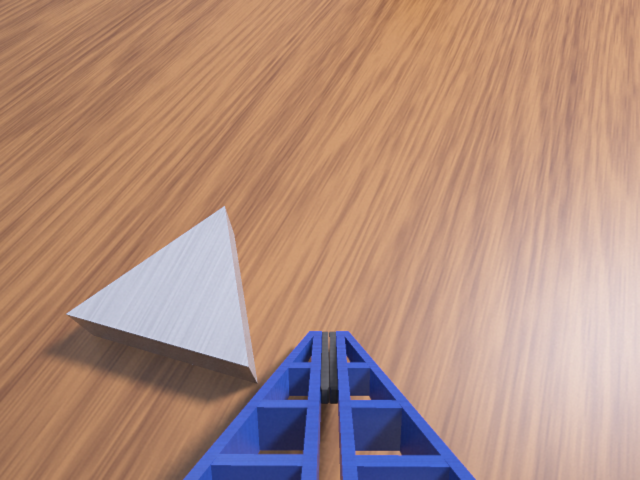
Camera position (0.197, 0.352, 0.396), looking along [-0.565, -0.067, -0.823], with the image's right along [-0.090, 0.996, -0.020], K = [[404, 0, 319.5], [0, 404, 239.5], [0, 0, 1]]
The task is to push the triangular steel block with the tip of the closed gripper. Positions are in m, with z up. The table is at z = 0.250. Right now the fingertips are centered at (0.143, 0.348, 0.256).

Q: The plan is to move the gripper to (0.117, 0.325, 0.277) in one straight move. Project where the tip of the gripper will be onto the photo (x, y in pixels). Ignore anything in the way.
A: (271, 241)

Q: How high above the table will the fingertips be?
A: 0.027 m

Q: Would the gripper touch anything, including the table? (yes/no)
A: no

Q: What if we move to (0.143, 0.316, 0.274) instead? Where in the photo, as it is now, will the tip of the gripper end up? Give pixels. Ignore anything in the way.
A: (229, 309)

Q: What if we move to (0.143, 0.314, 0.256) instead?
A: (235, 330)
